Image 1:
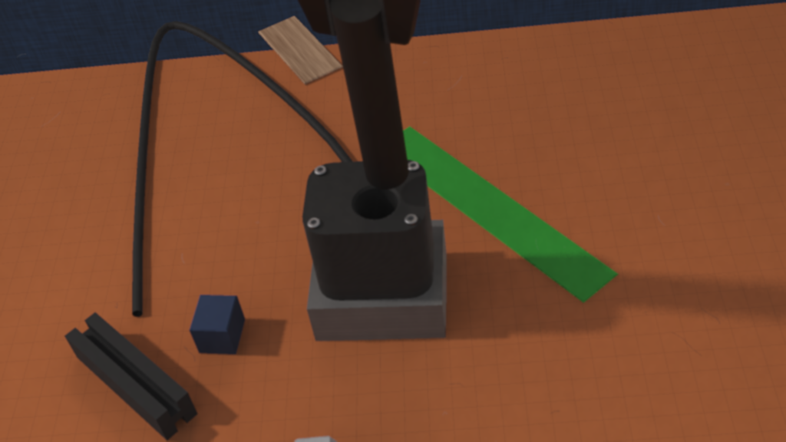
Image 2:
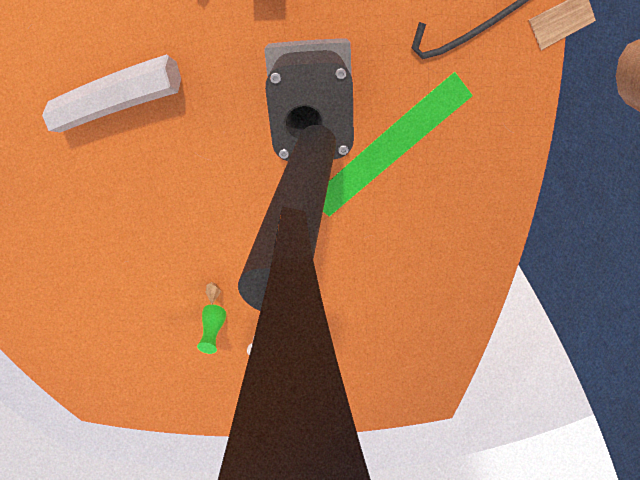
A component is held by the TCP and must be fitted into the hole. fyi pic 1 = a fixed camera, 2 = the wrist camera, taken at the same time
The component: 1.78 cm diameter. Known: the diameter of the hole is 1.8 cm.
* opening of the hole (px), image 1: [375, 201]
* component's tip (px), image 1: [387, 171]
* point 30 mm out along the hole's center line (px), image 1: [366, 148]
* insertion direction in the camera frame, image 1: [0.10, 0.67, 0.74]
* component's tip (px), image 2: [317, 142]
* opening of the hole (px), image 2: [304, 124]
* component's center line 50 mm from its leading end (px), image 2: [299, 200]
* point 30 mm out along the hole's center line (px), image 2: [303, 148]
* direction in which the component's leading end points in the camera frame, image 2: [0.12, -0.63, 0.77]
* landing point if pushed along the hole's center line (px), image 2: [316, 133]
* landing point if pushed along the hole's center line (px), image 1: [390, 190]
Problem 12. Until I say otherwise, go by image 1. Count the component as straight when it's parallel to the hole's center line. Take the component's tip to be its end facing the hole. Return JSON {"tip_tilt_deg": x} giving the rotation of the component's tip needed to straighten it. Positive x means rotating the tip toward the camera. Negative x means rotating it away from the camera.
{"tip_tilt_deg": 9}
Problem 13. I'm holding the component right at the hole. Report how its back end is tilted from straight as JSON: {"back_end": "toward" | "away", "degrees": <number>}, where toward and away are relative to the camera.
{"back_end": "toward", "degrees": 9}
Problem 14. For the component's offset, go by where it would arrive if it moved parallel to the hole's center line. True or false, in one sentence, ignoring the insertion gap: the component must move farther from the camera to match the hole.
False, it must not move farther from the camera.
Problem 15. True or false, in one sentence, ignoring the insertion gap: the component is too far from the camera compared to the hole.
True, it is too far from the camera.
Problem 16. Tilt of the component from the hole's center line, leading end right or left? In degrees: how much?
right, 1 deg
